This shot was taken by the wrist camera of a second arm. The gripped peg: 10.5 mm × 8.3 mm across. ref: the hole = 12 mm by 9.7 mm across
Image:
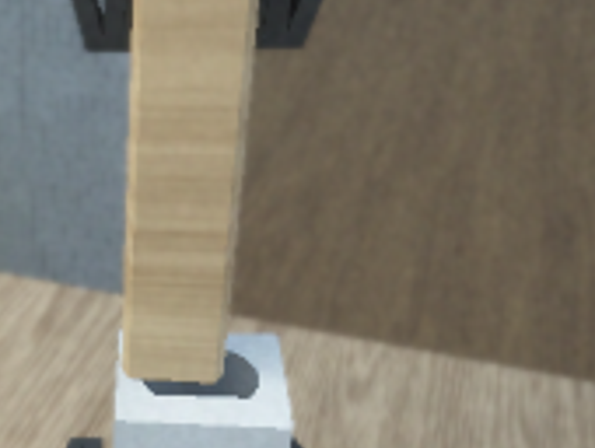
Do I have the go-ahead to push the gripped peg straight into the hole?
No. Turn the gripped peg 3° counterclockwise, as seen from its back end. Move the gripped peg 3 mm right and 1 mm toward the camera. Then slide it straight in.
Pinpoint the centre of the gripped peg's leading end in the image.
(171, 367)
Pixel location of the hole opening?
(199, 375)
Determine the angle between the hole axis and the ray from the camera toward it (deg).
56
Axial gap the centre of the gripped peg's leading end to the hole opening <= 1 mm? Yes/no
yes
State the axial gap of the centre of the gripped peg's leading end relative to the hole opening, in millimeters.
0
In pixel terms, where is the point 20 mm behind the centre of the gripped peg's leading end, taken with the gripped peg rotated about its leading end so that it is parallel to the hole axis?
(182, 193)
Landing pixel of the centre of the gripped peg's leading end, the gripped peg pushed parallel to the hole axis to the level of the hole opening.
(171, 369)
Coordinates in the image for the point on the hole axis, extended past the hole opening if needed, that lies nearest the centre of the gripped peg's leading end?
(199, 374)
